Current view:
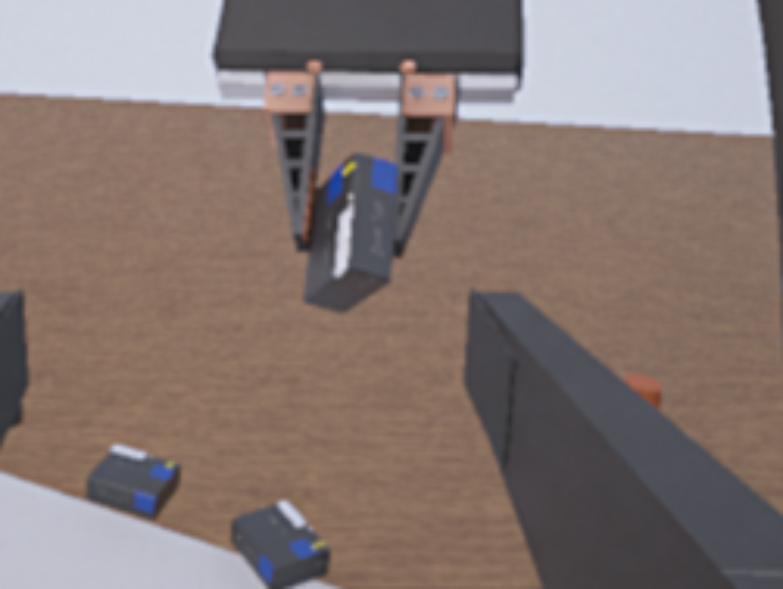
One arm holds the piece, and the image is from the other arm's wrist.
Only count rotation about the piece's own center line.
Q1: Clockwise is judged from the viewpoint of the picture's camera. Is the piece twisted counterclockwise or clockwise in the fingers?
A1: clockwise
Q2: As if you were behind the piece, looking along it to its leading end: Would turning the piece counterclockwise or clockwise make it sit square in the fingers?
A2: clockwise
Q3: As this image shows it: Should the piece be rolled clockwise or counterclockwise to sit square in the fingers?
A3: counterclockwise
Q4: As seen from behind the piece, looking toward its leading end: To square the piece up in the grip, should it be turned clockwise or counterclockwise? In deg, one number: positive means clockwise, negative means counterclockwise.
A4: 30
